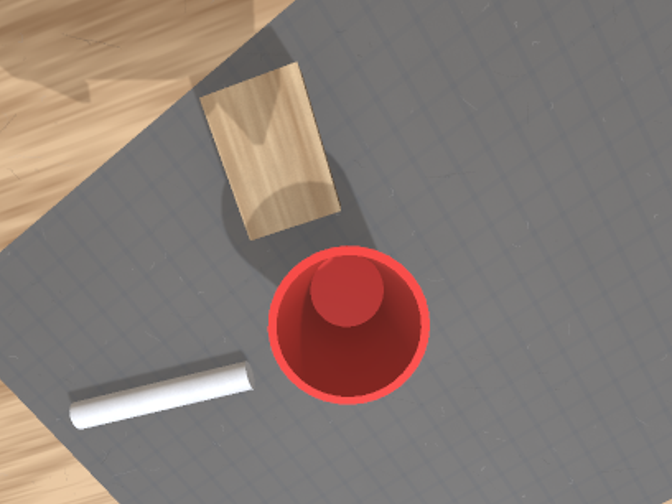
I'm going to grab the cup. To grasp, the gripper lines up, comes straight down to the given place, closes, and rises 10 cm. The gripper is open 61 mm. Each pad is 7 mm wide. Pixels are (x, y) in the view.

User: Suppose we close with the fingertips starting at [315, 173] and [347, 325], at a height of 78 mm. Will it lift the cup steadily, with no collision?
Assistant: Yes.
